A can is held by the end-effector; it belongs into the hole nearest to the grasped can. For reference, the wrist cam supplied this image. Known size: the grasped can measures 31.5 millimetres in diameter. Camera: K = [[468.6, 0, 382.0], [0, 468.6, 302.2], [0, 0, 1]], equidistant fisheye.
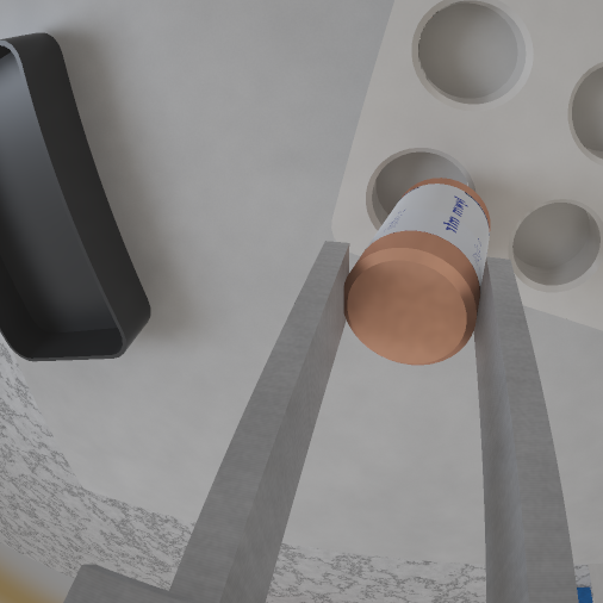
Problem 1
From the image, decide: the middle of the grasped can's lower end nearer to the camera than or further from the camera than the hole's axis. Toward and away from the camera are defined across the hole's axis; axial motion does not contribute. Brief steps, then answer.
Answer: Leading end at (443, 222), hole at (421, 201)
Gap along the axis ≈ 9.4 mm
Pushed straight in, it lands at (442, 211)
Its miss has a component of 10.6 px further from the camera
Scale that way ≈ 2.69 px/mm
Offset = 10.6 / 2.69 = 3.9 mm
Answer: Further

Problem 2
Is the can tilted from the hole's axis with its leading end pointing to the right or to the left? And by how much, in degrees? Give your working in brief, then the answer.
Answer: Leading end at (443, 222)
50 mm back along its center line: (411, 299)
If it were straight, that would be at (449, 305)
The difference has a component of 37.0 px to the left
At about 4.24 px/mm, that's 37.0 / 4.24 = 8.7 mm
Its back end leans asin(8.7 / 50) = 10° that way, so its leading end points to the right
Answer: Right, 10°

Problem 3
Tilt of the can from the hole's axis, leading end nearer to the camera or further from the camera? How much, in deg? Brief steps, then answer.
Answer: Leading end at (443, 222)
50 mm back along its center line: (411, 299)
If it were straight, that would be at (449, 305)
The difference has a component of 4.7 px nearer to the camera
At about 3.57 px/mm, that's 4.7 / 3.57 = 1.3 mm
Its back end leans asin(1.3 / 50) = 1° that way, so its leading end points further from the camera
Answer: Further, 1°

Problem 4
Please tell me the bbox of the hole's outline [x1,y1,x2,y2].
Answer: [371, 153, 470, 245]

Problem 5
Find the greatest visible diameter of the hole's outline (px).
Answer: 99 px

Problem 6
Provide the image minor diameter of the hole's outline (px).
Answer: 92 px

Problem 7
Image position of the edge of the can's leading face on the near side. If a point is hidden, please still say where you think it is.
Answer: (442, 182)

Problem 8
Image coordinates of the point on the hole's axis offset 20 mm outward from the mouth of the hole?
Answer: (420, 224)

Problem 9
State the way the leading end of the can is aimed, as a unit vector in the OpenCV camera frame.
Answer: [0.26, -0.51, 0.82]

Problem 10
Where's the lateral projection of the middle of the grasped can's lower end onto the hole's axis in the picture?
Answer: (420, 211)
